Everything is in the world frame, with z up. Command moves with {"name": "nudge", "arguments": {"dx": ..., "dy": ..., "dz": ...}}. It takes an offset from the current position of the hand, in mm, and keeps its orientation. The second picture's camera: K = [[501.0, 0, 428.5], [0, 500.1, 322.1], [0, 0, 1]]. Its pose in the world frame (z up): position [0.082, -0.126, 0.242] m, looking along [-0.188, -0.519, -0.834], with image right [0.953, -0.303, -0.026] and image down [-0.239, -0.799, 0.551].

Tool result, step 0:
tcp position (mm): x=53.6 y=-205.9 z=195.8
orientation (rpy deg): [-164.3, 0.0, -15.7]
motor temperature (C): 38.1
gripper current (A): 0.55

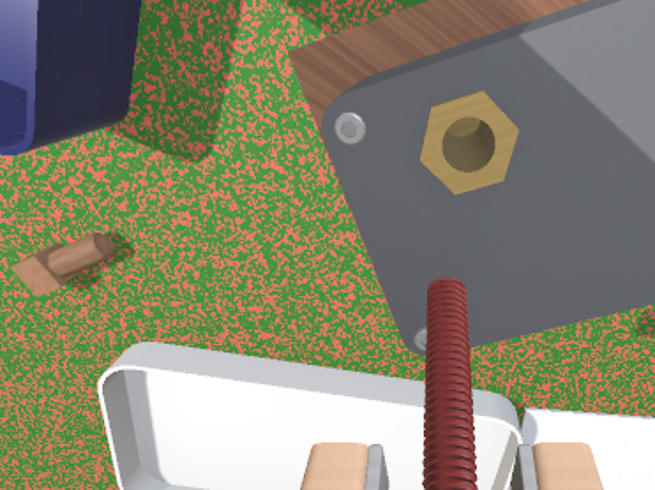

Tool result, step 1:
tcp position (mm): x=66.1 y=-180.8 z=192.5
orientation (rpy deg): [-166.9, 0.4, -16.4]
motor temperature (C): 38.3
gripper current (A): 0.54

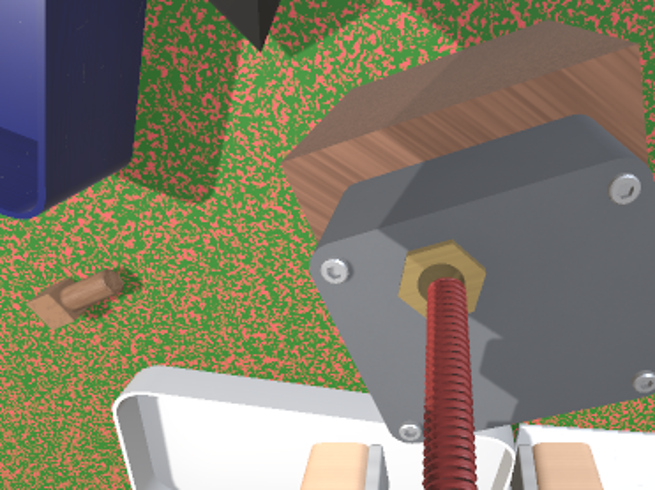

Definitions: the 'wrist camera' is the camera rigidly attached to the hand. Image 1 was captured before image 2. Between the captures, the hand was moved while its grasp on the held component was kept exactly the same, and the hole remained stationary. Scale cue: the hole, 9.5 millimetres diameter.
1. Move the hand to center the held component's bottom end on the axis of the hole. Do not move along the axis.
{"name": "nudge", "arguments": {"dx": -0.8, "dy": 1.1, "dz": 0.0}}
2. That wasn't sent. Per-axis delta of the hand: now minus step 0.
x=12.5 y=25.1 z=-3.3
